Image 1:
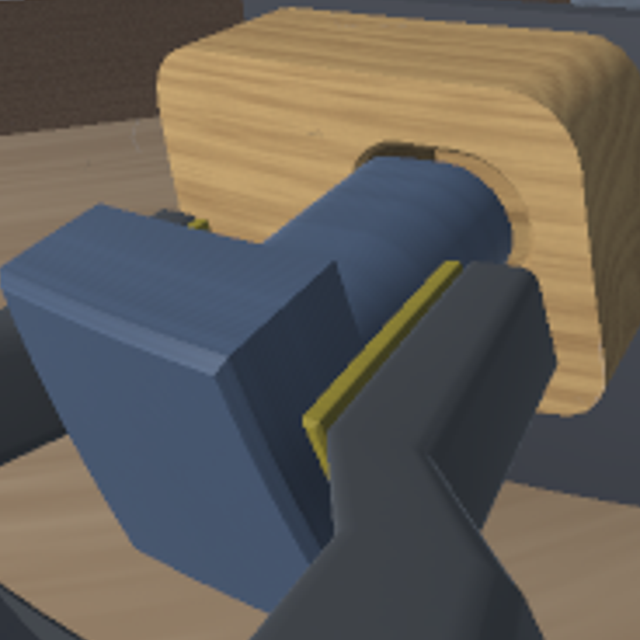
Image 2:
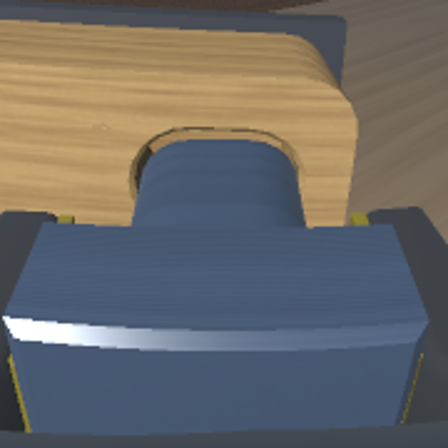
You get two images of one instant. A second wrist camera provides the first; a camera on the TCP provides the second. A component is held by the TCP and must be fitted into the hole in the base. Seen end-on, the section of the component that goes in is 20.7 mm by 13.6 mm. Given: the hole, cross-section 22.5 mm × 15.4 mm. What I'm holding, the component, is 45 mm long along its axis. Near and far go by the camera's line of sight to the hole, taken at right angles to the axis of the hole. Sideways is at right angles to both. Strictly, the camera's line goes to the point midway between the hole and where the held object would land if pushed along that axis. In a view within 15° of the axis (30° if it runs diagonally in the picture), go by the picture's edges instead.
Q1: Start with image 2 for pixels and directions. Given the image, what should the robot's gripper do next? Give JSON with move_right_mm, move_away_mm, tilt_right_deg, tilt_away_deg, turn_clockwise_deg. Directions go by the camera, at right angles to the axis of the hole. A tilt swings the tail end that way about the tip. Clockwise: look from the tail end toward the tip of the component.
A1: {"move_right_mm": -0.3, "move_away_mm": 0.9, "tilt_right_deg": 2, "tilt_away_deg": -3, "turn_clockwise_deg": 3}

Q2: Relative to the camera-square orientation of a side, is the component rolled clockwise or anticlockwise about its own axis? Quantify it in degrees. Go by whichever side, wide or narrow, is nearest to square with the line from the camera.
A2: 0.4° anticlockwise

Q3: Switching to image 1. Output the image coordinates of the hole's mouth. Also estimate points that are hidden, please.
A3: [437, 217]

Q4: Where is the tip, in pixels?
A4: [435, 212]

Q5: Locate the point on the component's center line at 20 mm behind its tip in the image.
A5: [332, 310]

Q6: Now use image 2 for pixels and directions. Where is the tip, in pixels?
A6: [219, 180]

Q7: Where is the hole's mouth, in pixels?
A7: [217, 184]

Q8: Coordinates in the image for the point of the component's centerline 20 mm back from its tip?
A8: [217, 273]

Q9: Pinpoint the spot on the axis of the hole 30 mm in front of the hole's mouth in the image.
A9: [224, 329]

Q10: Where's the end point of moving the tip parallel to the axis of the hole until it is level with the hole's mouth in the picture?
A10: [219, 178]

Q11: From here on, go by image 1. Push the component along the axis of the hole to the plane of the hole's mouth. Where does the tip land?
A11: [437, 210]
